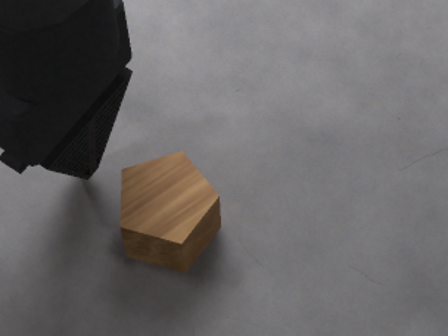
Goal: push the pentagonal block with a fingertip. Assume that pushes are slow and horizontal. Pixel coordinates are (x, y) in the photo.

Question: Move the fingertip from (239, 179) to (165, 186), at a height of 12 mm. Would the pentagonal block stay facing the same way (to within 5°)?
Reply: No
